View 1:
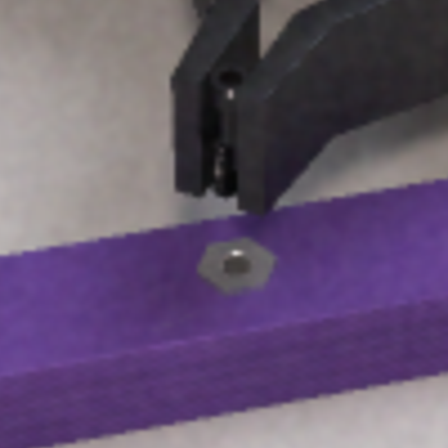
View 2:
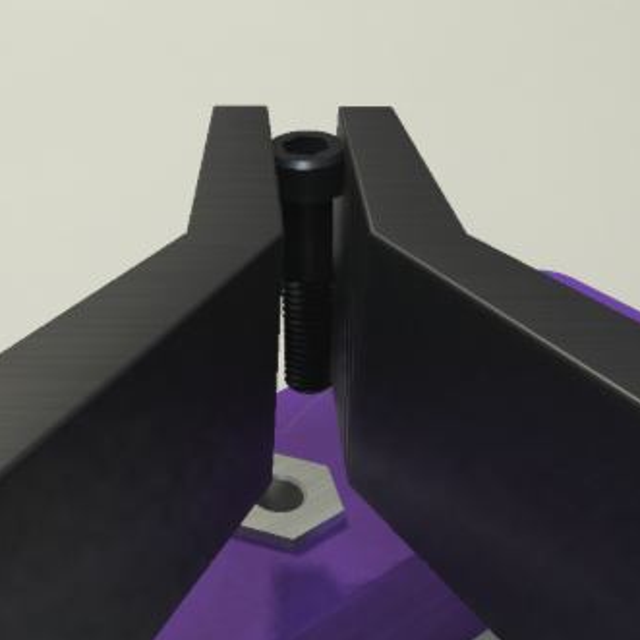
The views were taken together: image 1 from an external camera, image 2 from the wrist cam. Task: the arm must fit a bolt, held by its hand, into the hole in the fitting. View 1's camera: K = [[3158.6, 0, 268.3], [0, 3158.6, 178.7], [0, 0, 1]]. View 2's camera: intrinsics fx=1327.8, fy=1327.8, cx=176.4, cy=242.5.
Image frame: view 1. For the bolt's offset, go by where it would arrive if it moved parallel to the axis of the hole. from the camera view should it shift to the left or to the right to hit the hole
to the right
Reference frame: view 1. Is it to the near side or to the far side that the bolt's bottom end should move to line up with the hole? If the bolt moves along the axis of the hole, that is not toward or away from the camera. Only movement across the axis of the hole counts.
near side
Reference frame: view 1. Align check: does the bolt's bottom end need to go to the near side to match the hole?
yes
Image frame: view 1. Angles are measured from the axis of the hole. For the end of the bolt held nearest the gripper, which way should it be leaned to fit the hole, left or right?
left
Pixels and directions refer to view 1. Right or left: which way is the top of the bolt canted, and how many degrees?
Right, 3 degrees
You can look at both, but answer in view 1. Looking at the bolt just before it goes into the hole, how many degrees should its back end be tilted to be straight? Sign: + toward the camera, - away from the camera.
-3°
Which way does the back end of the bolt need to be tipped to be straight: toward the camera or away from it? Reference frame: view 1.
The back end needs to be tipped away from the camera.
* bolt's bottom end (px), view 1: (225, 189)
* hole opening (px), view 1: (236, 263)
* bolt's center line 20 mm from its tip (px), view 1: (230, 79)
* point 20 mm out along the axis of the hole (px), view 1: (234, 152)
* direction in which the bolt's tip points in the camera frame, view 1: [-0.04, 0.72, 0.69]
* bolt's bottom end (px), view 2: (309, 381)
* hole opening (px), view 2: (278, 493)
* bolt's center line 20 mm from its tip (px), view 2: (305, 146)
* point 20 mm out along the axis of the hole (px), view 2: (289, 288)
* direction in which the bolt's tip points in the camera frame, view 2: [0.06, 0.88, 0.47]
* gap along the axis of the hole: 12.1 mm
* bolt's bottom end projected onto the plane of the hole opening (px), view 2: (301, 501)
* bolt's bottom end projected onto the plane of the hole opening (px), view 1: (227, 255)
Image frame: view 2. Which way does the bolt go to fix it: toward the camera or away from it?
Away from the camera, 0.8 mm.
